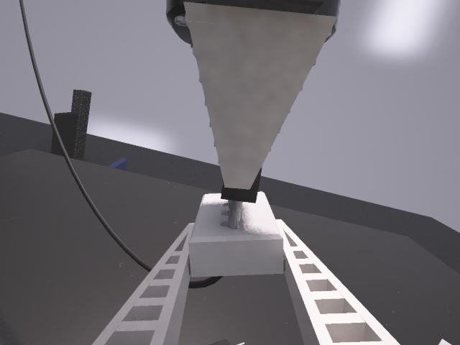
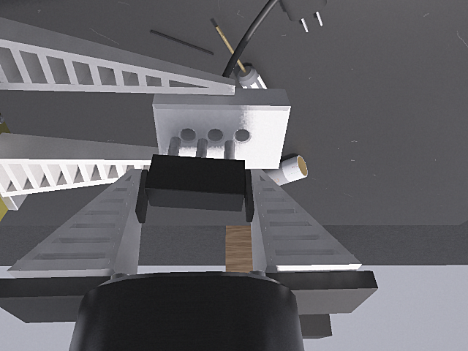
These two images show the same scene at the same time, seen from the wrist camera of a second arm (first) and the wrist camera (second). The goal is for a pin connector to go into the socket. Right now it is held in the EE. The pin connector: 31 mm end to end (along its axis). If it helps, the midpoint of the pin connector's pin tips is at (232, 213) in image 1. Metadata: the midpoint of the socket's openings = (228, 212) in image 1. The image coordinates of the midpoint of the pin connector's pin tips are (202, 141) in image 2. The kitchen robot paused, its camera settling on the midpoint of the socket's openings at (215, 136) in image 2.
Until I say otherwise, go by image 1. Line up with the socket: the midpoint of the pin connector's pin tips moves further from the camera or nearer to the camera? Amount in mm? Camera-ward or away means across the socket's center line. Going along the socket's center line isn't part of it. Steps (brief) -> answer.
Image 1: leading end at (232, 213), socket at (228, 212)
Image 2: leading end at (202, 141), socket at (215, 136)
Let g be the gap along the axis, d the offset away from image 1's camera, and s the offset to the right in image 1
s ≈ 2.0 mm
In image 1 it looks -0.5 mm out along the axis: 0.93 g + 0.36 d = -0.5
In image 2 it looks -5.5 mm across the axis (right is positive): 1.0 d - 0.01 s = -5.5
Solving: g = 1.6 mm, d = -5.5 mm
Answer: Further, 5.5 mm
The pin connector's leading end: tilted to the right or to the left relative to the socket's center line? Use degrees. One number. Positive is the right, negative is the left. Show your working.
Leading end at (232, 213)
10 mm back along its center line: (235, 192)
If it were straight, that would be at (231, 191)
The difference has a component of 4.0 px to the right
At about 2.29 px/mm, that's 4.0 / 2.29 = 1.7 mm
Its rear end leans asin(1.7 / 10) = 10° that way, so its leading end points to the left
Answer: -10
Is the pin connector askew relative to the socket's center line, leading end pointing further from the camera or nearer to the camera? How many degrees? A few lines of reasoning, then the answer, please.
If it were straight, the pin connector would be seen about 69° from end-on
It's seen about 64° from end-on
Its rear end leans 69 - 64 = 5° nearer to the camera, so its leading end points further from the camera
Answer: Further, 5°
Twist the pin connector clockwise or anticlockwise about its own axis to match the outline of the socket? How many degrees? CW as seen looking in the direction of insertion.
0°
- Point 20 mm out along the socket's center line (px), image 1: (226, 170)
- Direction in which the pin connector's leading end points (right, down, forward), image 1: [-0.13, 0.94, 0.30]
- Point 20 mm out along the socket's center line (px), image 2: (215, 166)
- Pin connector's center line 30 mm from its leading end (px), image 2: (195, 199)
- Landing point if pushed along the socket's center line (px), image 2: (203, 139)
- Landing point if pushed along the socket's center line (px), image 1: (232, 216)
